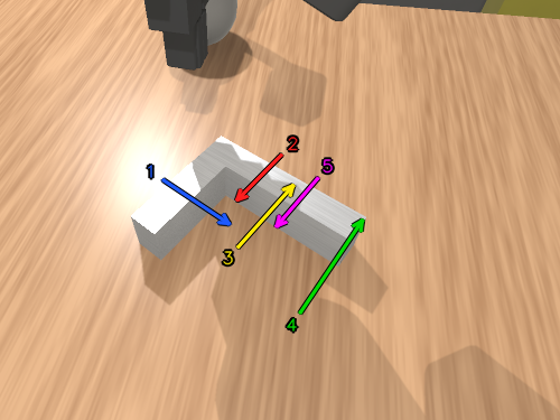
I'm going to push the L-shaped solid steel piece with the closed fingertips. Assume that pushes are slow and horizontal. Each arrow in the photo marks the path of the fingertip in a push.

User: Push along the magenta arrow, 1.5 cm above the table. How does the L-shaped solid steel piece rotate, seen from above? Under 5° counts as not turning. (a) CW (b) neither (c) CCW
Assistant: a
